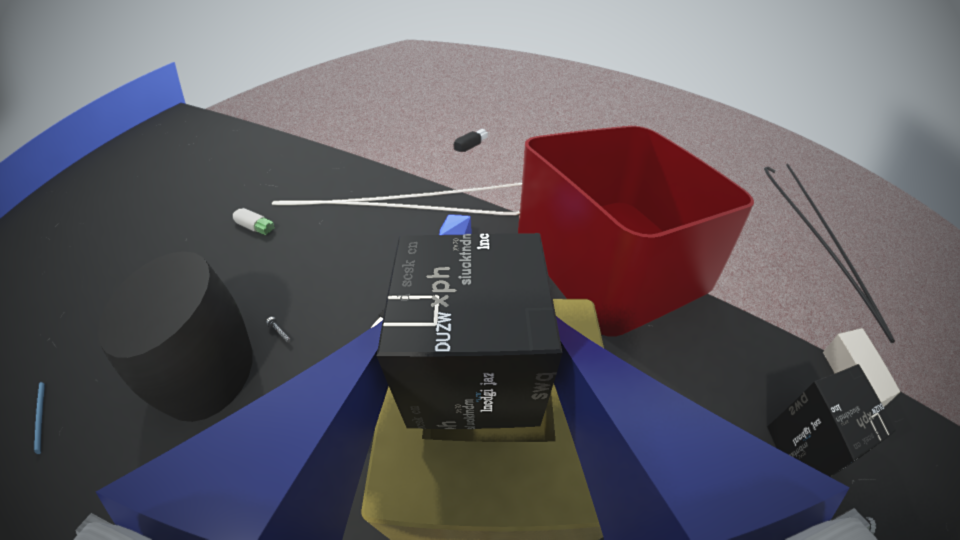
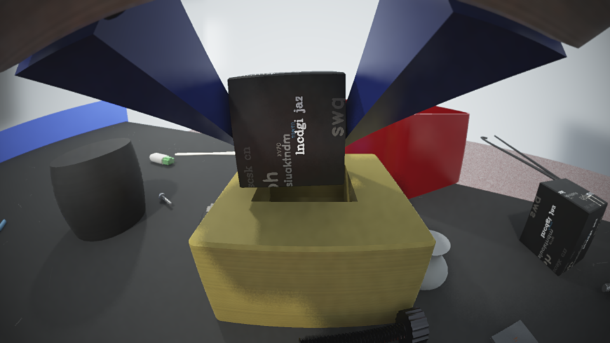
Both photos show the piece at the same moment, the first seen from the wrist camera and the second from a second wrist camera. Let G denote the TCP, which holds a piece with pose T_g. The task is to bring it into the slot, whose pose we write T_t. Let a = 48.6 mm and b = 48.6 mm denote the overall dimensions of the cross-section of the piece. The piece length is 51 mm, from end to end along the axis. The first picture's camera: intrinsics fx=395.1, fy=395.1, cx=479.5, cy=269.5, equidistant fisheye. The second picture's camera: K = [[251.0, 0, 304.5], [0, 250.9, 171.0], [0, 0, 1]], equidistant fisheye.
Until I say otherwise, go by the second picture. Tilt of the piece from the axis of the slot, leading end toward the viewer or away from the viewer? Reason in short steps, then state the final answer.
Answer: If it were straight, the piece would be seen about 70° from end-on
It's seen about 68° from end-on
Its top leans 70 - 68 = 2° toward the viewer, so its leading end points away from the viewer
So: Away
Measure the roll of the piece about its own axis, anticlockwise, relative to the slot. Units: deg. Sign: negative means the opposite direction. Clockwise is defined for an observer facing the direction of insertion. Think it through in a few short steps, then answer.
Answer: Across its leading end, its midline runs from (250, 168) to (335, 165)
Matched to the slot, that would run from (251, 167) to (335, 166)
So it's rolled about 2° anticlockwise
So: 2
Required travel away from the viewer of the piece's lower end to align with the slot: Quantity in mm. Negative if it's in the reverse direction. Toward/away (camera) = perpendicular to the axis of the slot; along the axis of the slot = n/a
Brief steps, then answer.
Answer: The second picture: leading end at (292, 167), slot at (305, 180)
The first picture: leading end at (472, 373), slot at (489, 385)
Let g be the gap along the axis, d the offset away from the second picture's camera, and s the offset to the right in the second picture
s ≈ -6.7 mm
In the second picture it looks 7.4 mm out along the axis: 0.92 g + 0.4 d + 0.01 s = 7.4
In the first picture it looks 4.6 mm out along the axis: 0.51 g + 0.85 d + 0.08 s = 4.6
Solving: g = 7.4 mm, d = 1.6 mm
So: -1.6
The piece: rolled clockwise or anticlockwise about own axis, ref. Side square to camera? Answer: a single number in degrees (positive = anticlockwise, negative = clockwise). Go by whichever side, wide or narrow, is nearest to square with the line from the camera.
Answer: -3
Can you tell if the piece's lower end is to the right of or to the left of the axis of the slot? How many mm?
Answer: Left, 6.7 mm
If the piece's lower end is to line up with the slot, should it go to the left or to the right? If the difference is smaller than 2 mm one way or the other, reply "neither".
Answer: Right
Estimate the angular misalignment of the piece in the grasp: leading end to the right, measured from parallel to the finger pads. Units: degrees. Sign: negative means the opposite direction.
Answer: 1
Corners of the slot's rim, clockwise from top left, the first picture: (434, 335), (545, 337), (555, 441), (421, 439)
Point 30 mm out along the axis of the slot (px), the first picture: (491, 341)
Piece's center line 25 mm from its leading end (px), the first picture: (471, 336)
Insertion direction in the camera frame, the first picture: [-0.01, 0.74, 0.68]
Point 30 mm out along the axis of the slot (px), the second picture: (304, 127)
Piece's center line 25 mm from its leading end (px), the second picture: (290, 122)
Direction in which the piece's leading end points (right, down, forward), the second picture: [0.03, 0.92, 0.40]
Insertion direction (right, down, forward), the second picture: [0.01, 0.93, 0.36]
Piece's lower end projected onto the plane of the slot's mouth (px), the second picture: (293, 179)
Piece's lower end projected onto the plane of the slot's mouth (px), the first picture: (473, 382)
